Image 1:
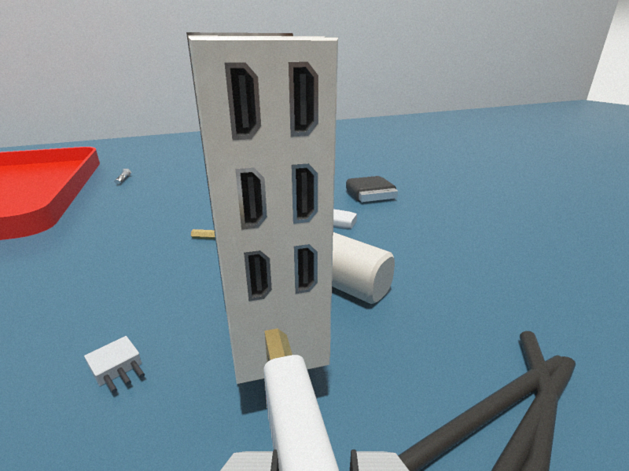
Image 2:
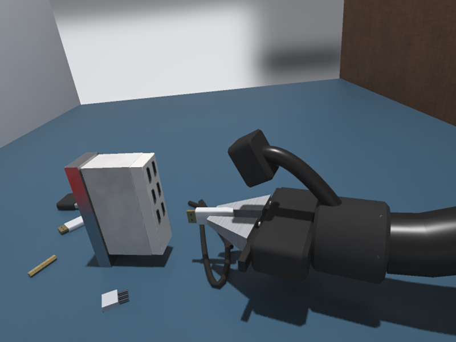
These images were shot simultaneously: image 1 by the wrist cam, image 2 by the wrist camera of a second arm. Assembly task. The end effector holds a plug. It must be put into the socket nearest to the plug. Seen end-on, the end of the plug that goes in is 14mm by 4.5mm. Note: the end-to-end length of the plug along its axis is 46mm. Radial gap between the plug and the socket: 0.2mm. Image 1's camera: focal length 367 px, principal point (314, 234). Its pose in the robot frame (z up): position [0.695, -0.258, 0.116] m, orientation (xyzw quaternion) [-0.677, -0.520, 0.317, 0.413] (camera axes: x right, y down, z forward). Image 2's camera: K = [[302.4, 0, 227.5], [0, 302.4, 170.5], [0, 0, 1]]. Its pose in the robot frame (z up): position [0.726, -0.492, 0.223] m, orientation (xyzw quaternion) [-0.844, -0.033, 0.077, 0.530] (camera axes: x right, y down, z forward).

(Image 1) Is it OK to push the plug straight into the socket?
Yes. It's lined up and straight, so slide it straight in.
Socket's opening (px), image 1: (258, 275)
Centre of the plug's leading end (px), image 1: (276, 353)
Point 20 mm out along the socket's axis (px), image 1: (269, 321)
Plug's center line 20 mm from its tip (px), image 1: (297, 440)
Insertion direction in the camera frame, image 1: [-0.26, -0.44, 0.86]
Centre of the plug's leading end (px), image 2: (188, 216)
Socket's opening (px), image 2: (158, 216)
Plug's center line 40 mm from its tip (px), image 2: (227, 215)
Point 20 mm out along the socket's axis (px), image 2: (177, 216)
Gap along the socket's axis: 30.7 mm
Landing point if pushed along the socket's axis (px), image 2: (158, 216)
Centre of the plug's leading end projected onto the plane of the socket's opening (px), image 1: (258, 275)
